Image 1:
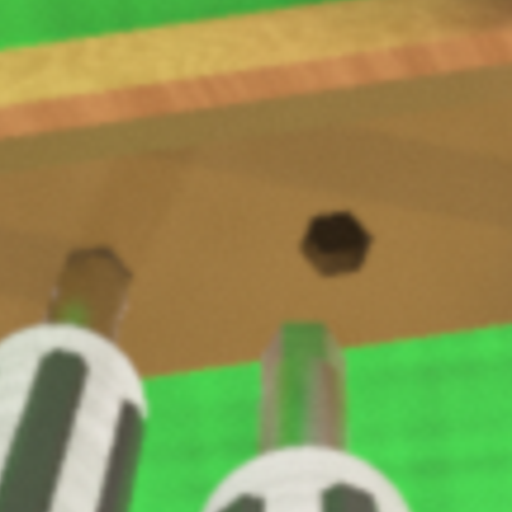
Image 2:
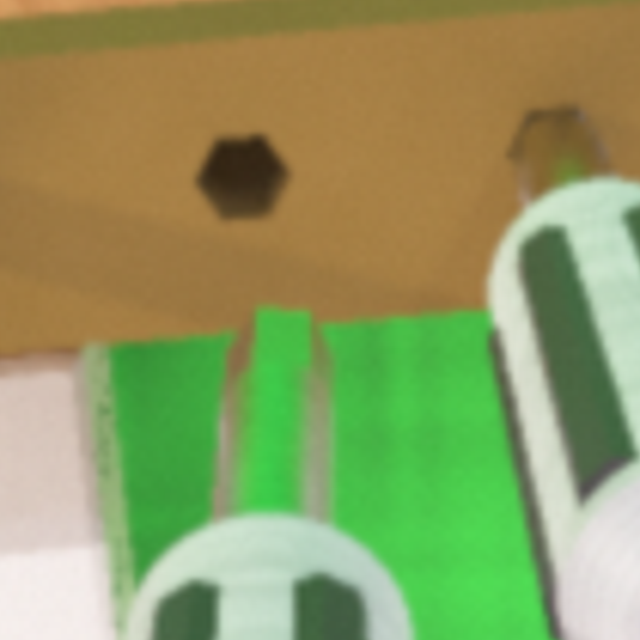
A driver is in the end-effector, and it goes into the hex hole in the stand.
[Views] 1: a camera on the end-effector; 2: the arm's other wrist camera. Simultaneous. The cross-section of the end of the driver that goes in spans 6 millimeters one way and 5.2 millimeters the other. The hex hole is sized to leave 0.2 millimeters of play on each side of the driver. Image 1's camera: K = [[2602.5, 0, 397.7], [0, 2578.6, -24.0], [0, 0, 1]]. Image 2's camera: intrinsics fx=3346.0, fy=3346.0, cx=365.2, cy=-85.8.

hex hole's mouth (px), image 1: [335, 244]
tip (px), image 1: [303, 355]
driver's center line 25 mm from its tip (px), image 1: [304, 470]
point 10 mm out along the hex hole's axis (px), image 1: [336, 278]
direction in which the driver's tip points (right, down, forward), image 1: [-0.04, -0.14, 0.99]
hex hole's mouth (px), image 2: [243, 178]
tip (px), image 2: [280, 351]
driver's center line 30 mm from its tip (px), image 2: [272, 565]
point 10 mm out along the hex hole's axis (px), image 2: [241, 218]
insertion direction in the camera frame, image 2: [-0.03, -0.17, 0.98]
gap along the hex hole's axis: 33.2 mm
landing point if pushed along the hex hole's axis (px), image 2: [279, 198]
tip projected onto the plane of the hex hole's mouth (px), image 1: [306, 230]
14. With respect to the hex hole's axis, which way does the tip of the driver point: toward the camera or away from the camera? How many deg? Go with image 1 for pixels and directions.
away, 2°
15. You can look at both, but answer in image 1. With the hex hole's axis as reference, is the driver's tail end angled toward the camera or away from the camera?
toward
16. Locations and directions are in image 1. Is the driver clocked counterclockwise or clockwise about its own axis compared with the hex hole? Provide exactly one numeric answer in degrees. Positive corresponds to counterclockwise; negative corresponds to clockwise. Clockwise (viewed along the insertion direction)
-9
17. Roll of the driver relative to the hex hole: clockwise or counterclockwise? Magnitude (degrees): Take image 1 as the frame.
clockwise, 9°
